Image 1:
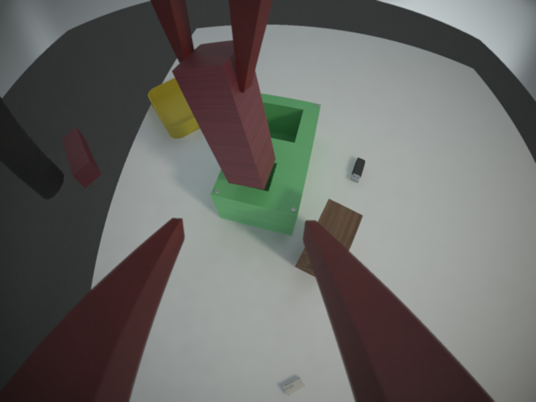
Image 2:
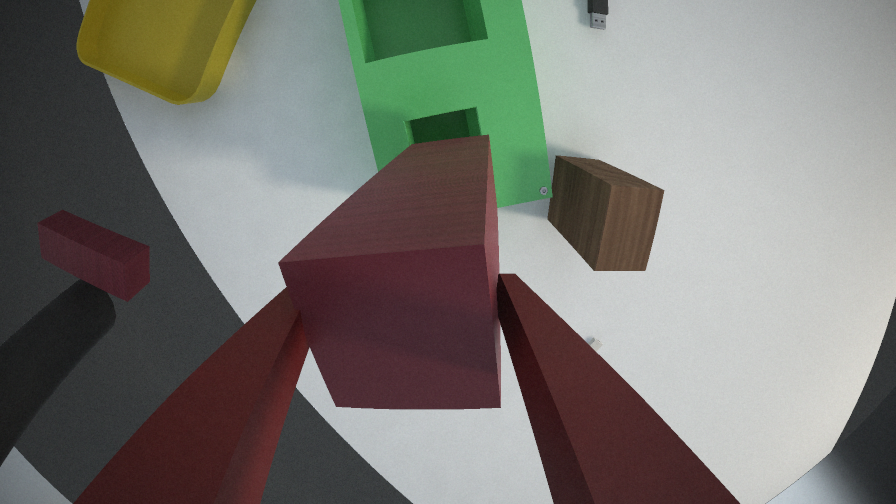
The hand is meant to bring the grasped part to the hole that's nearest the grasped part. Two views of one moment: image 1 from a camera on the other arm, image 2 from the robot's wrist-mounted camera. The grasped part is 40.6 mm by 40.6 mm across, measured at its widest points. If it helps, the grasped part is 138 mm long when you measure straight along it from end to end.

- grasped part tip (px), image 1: x=252, y=170
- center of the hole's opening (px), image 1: x=255, y=172
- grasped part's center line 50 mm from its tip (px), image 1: x=240, y=138
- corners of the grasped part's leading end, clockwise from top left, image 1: x=242, y=154, x=275, y=159, x=264, y=189, x=228, y=183
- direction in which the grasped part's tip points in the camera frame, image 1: [0.17, 0.48, 0.86]
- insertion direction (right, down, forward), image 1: [0.00, 0.44, 0.90]
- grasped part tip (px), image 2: x=455, y=176
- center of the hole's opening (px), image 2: x=447, y=148
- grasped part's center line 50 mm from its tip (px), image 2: x=444, y=206
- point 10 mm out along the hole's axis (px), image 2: x=448, y=151
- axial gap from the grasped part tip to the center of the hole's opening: 21.2 mm
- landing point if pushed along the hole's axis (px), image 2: x=452, y=168
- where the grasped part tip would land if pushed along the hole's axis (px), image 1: x=253, y=181
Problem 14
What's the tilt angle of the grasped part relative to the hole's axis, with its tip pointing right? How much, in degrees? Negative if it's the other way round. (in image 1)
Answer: 9
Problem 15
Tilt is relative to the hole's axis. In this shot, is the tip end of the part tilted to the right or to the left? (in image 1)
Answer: It's tilted to the right.
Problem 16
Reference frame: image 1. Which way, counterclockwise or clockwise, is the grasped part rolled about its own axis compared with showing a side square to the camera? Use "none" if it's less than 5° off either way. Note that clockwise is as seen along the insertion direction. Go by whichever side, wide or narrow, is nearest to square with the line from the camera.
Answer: clockwise
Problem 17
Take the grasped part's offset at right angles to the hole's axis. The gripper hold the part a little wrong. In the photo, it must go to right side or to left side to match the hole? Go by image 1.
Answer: Right side
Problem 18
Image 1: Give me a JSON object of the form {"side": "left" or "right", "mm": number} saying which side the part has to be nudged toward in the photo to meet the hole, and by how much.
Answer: {"side": "right", "mm": 3.9}
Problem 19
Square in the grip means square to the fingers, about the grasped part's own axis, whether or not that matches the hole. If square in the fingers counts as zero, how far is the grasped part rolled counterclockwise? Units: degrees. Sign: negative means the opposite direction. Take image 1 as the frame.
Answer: 11
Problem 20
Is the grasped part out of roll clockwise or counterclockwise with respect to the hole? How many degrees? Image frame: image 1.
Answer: clockwise, 3°
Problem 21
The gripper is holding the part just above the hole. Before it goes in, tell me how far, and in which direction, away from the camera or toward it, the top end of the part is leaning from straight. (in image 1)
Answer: 4 degrees, away from the camera
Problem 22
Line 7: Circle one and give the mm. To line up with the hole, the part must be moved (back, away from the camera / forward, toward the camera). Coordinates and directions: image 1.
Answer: Back, away from the camera, 11.7 mm
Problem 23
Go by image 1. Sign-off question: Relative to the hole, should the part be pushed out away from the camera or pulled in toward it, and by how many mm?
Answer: Out away from the camera, 11.7 mm
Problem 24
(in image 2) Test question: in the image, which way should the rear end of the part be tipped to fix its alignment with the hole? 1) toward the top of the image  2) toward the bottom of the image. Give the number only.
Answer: 1
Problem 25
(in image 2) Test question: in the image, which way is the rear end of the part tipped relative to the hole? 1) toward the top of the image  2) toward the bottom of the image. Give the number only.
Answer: 2
